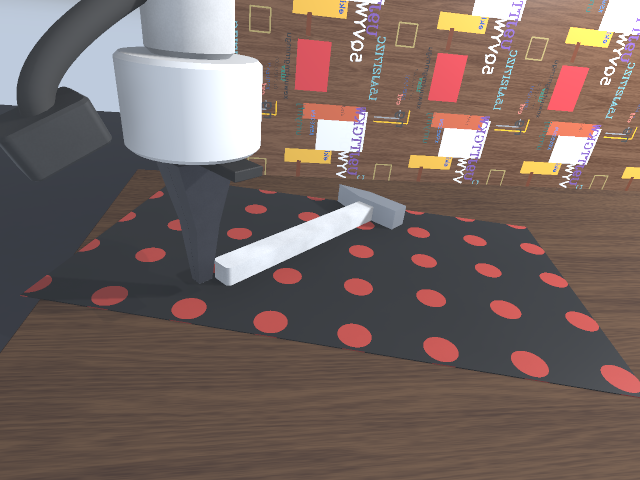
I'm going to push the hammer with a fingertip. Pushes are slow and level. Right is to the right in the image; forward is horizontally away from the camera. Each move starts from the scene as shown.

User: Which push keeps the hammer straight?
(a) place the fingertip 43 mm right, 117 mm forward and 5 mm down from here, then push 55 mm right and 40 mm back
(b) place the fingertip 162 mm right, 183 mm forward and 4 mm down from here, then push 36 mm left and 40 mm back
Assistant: (b)
